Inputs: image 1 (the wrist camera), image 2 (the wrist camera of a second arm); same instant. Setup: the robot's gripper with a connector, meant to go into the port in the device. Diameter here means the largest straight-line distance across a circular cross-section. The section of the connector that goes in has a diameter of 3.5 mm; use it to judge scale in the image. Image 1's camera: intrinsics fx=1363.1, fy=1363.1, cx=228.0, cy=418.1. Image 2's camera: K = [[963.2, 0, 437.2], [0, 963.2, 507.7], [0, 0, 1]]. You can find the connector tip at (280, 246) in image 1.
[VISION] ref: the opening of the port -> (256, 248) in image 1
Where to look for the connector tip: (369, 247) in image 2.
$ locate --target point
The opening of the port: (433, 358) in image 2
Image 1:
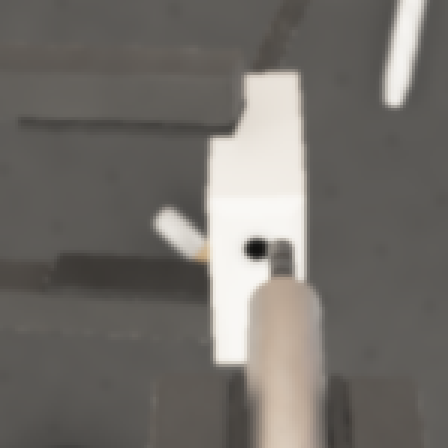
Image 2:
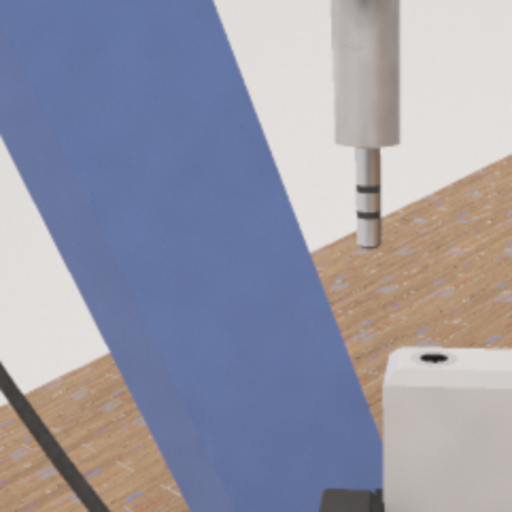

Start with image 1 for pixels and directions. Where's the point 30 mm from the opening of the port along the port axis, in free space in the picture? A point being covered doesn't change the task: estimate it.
(257, 374)

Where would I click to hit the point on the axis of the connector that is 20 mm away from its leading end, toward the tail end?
(283, 335)

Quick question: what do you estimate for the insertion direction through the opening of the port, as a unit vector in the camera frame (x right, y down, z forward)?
[0.02, -0.62, 0.78]

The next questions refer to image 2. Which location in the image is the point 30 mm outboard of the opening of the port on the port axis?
(437, 141)

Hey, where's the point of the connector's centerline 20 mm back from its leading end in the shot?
(367, 95)

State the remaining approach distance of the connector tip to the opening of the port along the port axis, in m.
0.0152 m

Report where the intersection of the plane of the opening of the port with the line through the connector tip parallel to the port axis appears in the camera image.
(371, 349)

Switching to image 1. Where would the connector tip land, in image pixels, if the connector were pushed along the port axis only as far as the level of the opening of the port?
(279, 188)

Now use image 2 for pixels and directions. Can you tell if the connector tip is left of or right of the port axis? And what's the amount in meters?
left, 0.0093 m

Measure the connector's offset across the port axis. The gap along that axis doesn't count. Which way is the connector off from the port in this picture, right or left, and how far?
Left, 9.3 mm

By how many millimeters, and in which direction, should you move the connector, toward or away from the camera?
3.9 mm toward the camera

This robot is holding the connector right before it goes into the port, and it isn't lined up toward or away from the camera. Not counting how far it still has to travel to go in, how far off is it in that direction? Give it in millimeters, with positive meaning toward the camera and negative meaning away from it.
-3.9 mm
